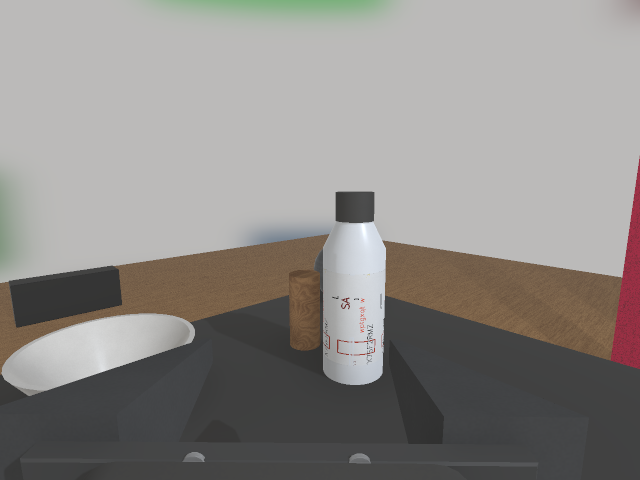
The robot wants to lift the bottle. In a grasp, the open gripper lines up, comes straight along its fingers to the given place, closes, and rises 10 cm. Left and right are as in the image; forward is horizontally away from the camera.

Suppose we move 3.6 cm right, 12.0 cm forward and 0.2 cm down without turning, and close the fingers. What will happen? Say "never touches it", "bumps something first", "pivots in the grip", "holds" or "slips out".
holds
